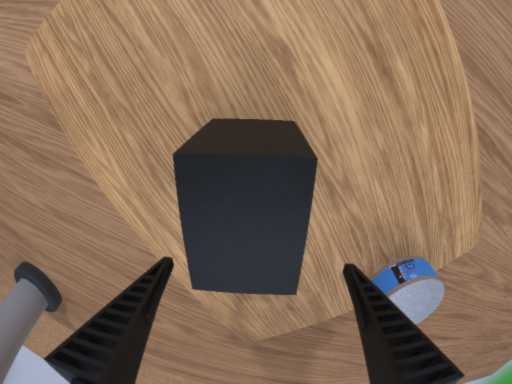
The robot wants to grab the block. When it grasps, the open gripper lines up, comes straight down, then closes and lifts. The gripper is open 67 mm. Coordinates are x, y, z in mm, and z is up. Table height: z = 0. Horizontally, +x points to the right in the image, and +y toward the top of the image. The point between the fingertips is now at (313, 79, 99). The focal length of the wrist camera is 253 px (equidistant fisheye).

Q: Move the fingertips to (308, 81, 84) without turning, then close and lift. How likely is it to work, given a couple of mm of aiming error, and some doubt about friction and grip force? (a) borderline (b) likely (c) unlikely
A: c

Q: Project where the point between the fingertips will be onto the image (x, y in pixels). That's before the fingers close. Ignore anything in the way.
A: (247, 239)

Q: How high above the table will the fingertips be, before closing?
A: 84 mm

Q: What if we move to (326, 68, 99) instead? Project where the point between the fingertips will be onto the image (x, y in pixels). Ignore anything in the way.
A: (288, 286)
